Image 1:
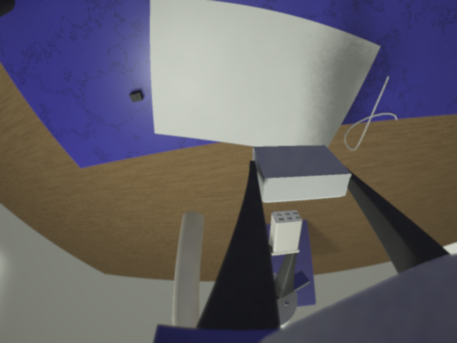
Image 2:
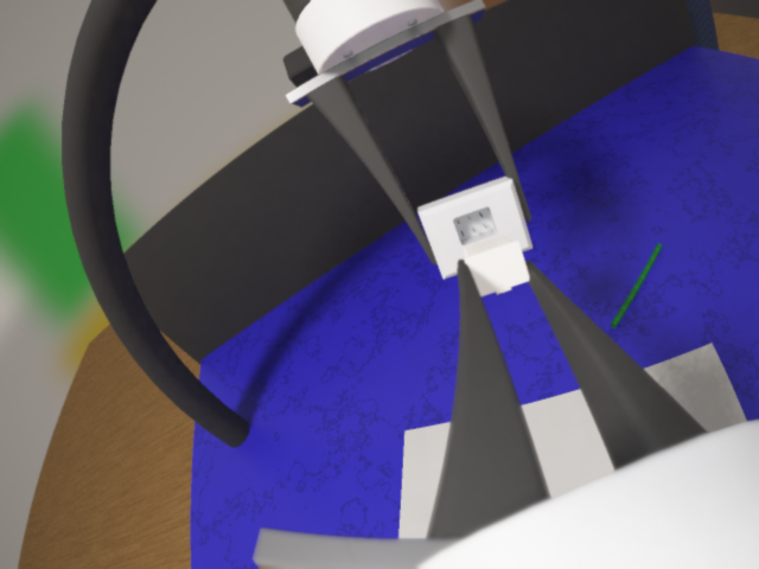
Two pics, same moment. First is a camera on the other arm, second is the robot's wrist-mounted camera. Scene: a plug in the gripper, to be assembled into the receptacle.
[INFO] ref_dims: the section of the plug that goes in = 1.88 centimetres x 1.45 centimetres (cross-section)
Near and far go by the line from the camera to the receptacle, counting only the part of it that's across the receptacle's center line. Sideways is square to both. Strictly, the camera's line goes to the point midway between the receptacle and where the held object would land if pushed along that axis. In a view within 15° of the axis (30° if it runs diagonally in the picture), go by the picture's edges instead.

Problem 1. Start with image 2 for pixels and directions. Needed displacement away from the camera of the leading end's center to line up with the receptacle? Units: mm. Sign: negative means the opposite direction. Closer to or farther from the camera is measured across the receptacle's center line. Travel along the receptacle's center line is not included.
-7
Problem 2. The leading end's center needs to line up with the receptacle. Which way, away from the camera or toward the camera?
Toward
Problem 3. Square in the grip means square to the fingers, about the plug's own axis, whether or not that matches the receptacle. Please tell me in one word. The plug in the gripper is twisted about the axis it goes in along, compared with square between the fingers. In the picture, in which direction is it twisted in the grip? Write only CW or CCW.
CCW
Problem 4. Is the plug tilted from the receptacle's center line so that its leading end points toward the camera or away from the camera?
Away
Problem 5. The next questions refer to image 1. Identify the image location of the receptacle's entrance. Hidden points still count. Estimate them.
[296, 186]
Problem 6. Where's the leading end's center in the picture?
[286, 216]
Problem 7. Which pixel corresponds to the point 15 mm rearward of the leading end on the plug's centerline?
[284, 233]
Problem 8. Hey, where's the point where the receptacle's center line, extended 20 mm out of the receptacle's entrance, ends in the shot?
[292, 212]
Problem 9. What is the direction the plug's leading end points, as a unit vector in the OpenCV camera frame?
[-0.01, -0.93, -0.36]
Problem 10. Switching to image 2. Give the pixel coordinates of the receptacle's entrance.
[475, 226]
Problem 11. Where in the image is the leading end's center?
[488, 257]
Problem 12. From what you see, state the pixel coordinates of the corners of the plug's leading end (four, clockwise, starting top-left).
[462, 248], [504, 234], [514, 266], [473, 280]
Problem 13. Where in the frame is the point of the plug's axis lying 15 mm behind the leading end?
[493, 263]
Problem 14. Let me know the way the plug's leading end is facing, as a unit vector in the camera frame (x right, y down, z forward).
[0.14, -0.21, 0.97]
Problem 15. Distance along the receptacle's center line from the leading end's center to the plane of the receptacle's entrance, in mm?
30 mm
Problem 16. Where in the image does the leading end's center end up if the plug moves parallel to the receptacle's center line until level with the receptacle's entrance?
[478, 239]
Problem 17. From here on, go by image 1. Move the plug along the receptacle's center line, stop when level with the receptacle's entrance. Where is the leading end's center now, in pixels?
[292, 180]
